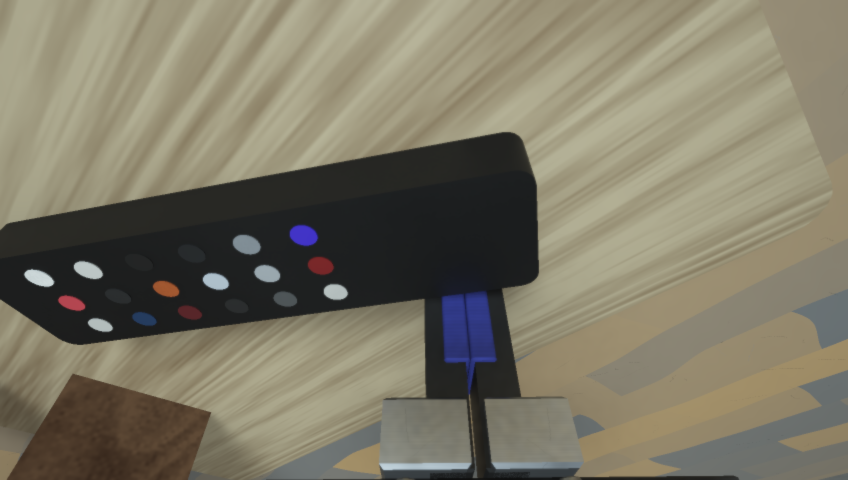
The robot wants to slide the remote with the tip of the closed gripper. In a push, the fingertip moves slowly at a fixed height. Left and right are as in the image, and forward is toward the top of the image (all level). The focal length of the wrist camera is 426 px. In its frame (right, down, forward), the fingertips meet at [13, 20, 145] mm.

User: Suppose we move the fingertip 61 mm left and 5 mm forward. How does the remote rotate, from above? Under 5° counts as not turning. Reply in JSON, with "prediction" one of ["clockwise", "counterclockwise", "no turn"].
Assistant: {"prediction": "no turn"}

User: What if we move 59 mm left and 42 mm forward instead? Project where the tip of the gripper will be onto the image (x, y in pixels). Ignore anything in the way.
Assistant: [250, 204]

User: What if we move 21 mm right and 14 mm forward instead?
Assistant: [531, 271]
